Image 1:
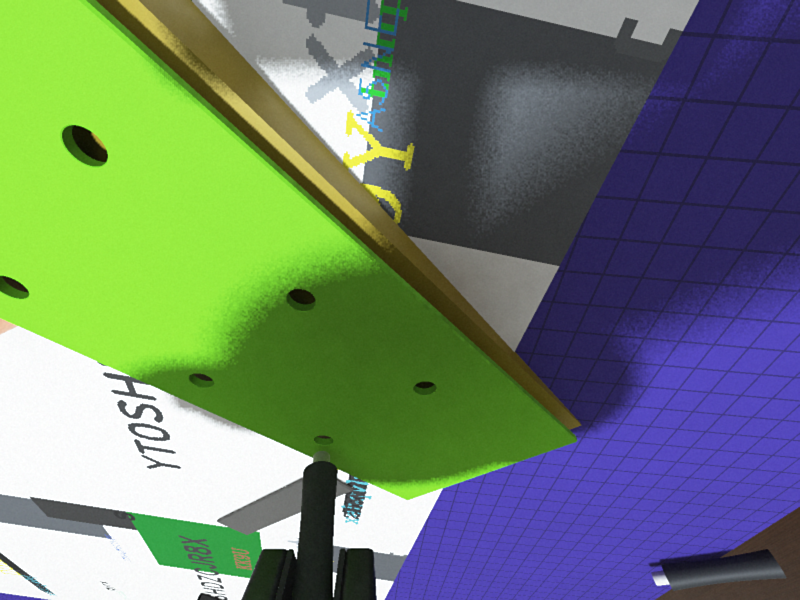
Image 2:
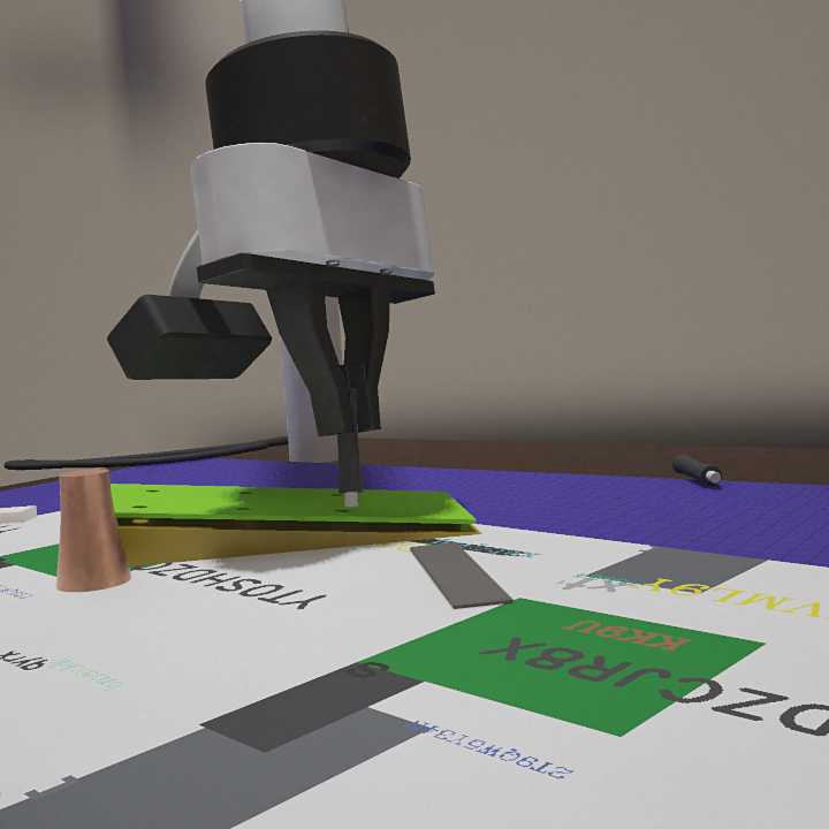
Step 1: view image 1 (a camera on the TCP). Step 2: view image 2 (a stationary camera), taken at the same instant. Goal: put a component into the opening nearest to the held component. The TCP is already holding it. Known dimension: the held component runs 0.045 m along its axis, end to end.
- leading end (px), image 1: (321, 456)
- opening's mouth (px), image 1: (323, 440)
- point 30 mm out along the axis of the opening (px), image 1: (301, 570)
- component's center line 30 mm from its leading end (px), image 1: (313, 574)
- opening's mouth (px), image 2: (342, 510)
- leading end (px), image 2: (351, 506)
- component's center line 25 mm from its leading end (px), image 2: (348, 441)
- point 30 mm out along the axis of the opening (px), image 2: (345, 431)
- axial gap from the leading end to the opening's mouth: 2.2 mm
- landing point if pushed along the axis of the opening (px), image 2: (351, 512)
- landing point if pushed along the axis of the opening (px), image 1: (322, 448)
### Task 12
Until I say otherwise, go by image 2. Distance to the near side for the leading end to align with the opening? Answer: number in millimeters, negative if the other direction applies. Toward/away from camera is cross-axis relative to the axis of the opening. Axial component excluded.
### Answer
-3.6
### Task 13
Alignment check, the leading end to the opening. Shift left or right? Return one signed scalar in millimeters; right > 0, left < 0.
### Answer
-3.3
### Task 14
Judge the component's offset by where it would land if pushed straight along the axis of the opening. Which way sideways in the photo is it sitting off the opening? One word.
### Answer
right
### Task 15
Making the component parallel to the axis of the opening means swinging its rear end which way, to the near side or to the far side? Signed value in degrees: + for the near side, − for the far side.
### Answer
+14.2
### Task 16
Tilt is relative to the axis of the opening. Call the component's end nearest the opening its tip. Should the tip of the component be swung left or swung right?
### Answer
It should be swung left.
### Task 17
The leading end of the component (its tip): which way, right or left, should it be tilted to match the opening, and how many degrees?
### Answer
Left, 5.4°
